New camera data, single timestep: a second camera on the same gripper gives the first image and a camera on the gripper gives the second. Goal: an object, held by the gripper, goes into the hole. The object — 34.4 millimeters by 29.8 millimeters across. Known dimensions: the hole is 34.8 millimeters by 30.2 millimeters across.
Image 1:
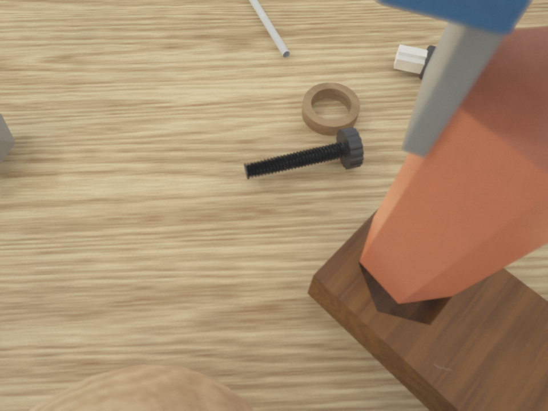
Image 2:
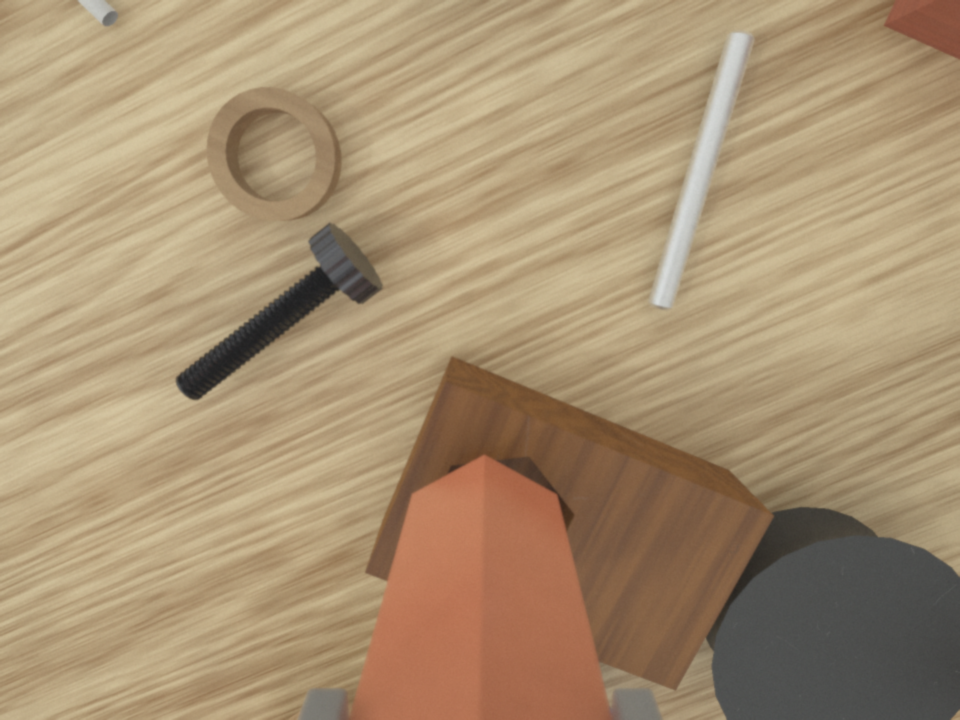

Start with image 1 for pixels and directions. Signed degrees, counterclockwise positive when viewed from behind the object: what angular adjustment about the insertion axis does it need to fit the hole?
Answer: -23

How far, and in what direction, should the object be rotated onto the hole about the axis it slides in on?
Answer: 23 degrees clockwise

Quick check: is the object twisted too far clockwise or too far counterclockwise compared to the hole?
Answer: counterclockwise

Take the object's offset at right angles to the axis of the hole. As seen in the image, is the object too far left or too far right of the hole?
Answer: Too far left

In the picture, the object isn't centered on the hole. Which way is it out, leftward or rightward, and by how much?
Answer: Leftward, 2 mm

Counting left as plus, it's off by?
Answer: 2 mm

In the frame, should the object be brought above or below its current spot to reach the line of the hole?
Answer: Below
